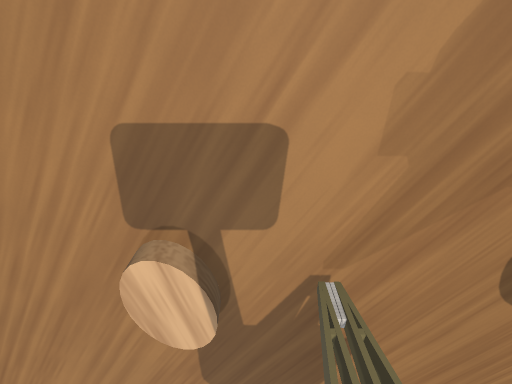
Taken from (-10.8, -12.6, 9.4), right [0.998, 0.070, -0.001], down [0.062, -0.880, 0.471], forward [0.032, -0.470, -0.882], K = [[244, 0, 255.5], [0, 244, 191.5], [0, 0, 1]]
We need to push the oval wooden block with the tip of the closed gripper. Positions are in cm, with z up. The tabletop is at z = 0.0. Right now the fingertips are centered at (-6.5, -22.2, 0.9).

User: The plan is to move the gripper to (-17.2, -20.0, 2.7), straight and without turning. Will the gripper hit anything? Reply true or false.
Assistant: false

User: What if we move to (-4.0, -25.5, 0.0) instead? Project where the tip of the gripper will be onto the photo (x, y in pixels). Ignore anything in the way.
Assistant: (355, 314)

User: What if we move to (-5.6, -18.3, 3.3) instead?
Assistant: (399, 264)

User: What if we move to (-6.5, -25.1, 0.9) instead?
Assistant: (317, 321)

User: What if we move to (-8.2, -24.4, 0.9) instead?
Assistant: (289, 311)

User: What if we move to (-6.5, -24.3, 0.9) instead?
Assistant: (320, 312)
